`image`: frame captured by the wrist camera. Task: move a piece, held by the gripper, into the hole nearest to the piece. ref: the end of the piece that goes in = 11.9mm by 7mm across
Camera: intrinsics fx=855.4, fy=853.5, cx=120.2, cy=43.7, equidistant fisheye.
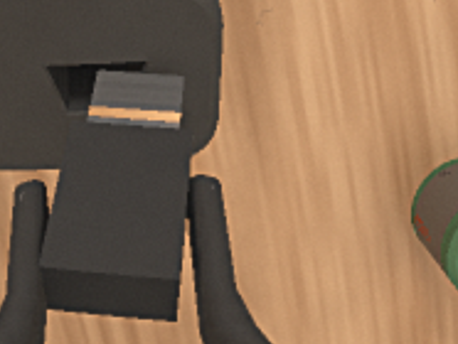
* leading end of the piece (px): (141, 90)
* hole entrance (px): (97, 89)
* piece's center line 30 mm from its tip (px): (113, 268)
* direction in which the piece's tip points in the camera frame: [0.12, -0.66, 0.75]
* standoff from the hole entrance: 1.1 mm
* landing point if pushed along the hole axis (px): (140, 85)
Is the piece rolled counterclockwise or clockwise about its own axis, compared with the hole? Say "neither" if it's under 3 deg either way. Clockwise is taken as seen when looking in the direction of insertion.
neither
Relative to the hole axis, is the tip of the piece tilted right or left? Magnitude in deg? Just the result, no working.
right, 9 deg
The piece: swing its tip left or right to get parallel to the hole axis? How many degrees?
left, 9 deg
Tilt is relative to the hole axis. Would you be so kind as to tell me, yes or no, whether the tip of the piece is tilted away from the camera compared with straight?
No
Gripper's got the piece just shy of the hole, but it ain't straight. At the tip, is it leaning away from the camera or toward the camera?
Toward
